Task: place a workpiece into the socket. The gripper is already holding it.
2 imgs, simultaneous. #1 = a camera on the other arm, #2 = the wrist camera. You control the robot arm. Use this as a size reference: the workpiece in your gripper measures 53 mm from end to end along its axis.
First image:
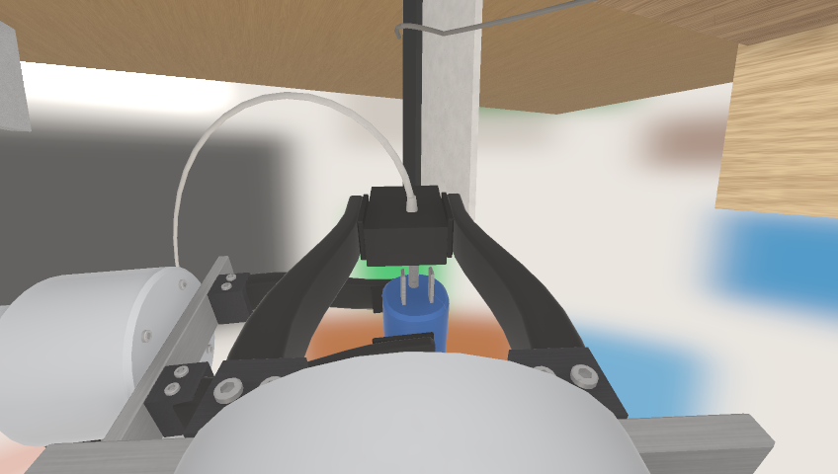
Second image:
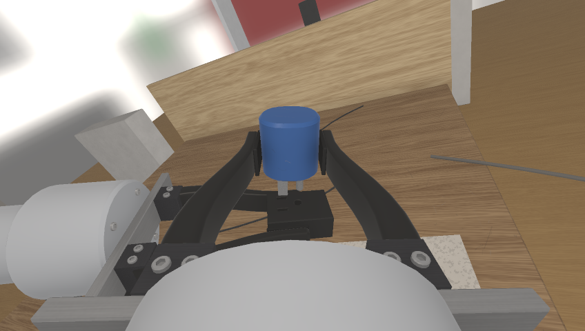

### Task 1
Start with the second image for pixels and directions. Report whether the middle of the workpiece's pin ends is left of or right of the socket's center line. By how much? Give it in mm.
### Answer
right, 1 mm
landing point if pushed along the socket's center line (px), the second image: [291, 201]
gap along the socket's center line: 11 mm
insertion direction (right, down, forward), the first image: [-0.01, -0.87, -0.49]
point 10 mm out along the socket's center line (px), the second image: [289, 191]
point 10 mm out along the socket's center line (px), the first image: [412, 265]
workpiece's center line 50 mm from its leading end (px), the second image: [289, 119]
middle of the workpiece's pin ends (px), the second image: [290, 189]
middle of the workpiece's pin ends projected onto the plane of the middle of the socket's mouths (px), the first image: [415, 244]
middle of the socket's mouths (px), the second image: [289, 202]
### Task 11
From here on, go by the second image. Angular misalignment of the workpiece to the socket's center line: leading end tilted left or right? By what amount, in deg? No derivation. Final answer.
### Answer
left, 0.2 degrees
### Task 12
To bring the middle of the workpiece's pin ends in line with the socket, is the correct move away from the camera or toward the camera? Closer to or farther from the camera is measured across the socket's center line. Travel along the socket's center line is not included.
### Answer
toward
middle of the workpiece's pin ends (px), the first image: [415, 264]
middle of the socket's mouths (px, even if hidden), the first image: [412, 246]
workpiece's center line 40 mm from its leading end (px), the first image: [414, 330]
